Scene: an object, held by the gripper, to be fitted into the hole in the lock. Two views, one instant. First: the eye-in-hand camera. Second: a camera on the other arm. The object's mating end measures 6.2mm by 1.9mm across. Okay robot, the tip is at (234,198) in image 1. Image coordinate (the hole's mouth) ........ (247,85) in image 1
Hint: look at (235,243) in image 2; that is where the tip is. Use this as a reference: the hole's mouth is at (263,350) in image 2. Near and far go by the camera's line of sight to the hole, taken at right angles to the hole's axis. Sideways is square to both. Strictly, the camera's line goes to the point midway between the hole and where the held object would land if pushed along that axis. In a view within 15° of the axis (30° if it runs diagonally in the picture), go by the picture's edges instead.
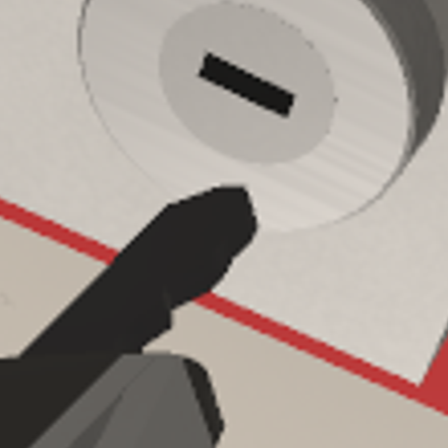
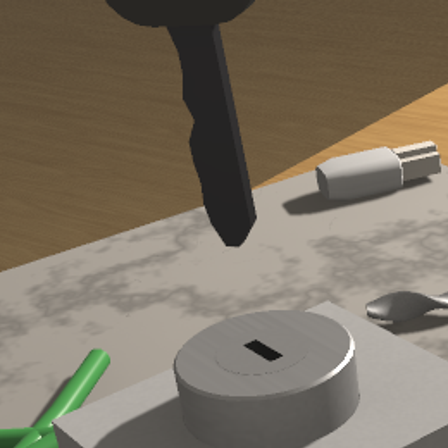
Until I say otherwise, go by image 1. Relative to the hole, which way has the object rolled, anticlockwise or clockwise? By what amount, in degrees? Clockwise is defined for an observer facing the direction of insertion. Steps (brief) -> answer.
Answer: Across its tip, its midline runs from (231,185) to (238,211)
Matched to the hole, that would run from (239,187) to (230,210)
So it's rolled about 33° anticlockwise
Final answer: Anticlockwise, 33°
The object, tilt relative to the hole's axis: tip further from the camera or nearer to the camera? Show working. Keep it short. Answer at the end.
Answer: If it were straight, the object would be seen about 33° from end-on
It's seen about 30° from end-on
Its rear end leans 33 - 30 = 3° nearer to the camera, so its tip points further from the camera
Final answer: Further
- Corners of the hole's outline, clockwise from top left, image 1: (206,51), (296,94), (287,118), (198,76)
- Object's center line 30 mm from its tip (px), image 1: (46,401)
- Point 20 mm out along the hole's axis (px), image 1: (137,201)
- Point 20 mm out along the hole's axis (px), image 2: (239,202)
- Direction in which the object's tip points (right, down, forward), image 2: [0.15, 0.78, 0.61]
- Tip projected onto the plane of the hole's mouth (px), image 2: (251,337)
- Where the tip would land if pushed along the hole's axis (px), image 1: (300,123)
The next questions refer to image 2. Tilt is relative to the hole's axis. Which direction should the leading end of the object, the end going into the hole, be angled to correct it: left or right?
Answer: left
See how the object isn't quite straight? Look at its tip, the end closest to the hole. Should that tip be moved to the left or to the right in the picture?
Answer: Left
